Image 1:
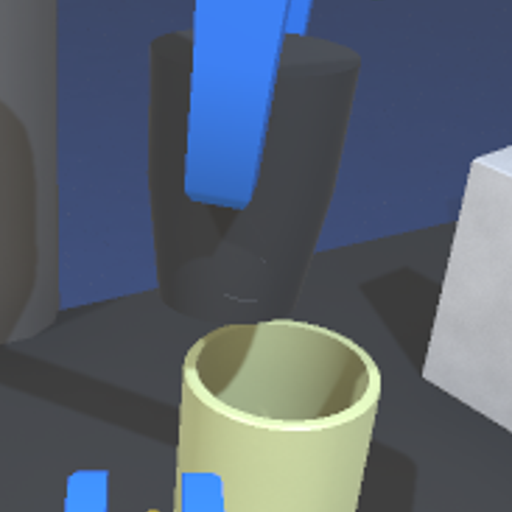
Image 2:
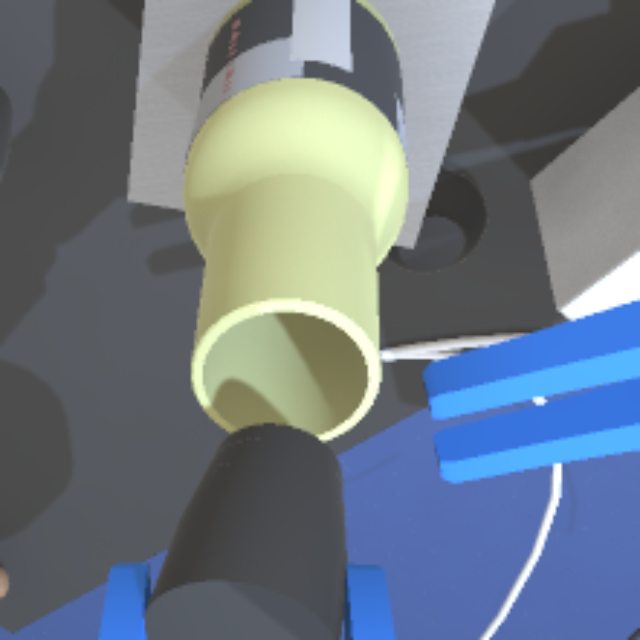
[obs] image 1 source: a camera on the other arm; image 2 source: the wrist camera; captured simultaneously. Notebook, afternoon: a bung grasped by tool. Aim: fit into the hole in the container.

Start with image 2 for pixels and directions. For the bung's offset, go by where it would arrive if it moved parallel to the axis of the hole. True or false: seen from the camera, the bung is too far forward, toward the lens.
False

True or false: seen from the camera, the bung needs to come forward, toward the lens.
True

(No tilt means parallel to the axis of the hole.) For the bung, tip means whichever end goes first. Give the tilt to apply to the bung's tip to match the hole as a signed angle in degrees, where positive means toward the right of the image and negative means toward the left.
-7°

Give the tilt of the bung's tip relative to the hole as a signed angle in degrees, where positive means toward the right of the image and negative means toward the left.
+7°

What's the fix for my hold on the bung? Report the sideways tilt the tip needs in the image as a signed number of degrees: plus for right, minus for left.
-7°
